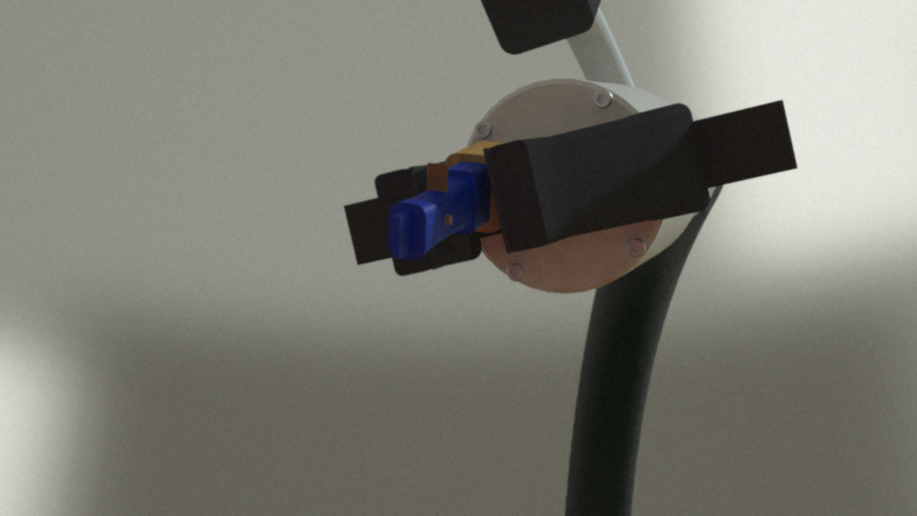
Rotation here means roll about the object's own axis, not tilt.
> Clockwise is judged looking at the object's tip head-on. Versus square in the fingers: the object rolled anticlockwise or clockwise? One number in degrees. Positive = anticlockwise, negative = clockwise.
-18.1
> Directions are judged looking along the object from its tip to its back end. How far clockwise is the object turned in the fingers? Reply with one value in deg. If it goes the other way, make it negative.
18.1
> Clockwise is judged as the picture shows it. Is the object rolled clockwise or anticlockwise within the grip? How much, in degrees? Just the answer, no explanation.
Clockwise, 18.1°
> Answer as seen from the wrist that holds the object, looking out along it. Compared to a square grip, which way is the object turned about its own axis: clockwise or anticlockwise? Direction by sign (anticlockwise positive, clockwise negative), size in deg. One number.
18.1
